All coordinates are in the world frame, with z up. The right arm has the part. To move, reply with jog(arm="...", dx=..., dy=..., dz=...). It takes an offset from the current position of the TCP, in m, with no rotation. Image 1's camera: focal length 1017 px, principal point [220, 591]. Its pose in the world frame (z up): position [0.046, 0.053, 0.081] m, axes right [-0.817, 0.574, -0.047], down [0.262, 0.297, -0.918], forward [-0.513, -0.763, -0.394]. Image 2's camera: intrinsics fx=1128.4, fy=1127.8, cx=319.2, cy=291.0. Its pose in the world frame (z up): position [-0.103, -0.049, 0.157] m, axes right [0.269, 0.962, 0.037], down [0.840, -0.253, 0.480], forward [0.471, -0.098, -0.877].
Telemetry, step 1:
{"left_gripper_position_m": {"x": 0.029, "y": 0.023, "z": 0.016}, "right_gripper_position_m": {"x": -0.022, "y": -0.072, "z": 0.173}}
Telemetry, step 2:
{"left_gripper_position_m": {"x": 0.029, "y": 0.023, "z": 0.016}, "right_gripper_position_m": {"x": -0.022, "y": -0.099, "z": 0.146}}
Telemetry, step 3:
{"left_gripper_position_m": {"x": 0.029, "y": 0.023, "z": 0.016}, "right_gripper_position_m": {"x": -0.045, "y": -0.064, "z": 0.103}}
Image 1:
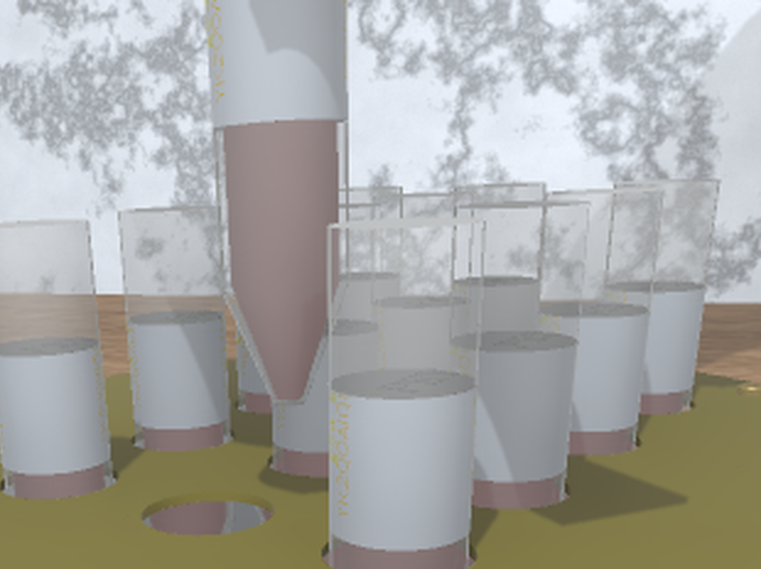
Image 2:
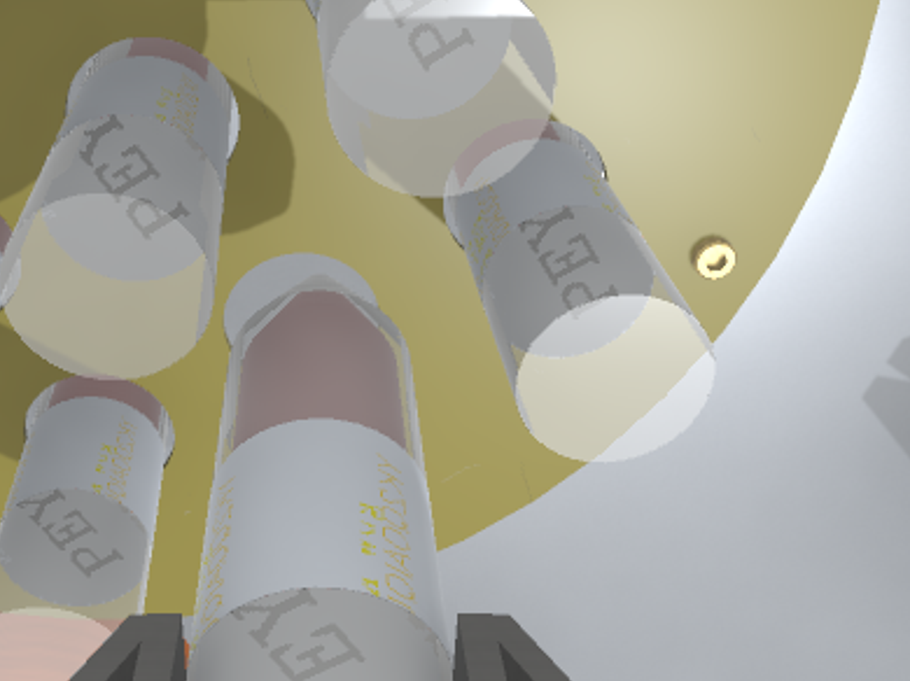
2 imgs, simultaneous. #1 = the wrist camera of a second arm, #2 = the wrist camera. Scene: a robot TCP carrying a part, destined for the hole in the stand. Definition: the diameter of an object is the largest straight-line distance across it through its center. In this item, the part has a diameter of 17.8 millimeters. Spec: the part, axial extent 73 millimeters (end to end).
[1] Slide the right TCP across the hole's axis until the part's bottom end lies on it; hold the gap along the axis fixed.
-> jog(arm="right", dx=0.012, dy=-0.005, dz=0.000)

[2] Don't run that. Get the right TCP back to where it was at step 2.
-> jog(arm="right", dx=0.023, dy=-0.035, dz=0.043)
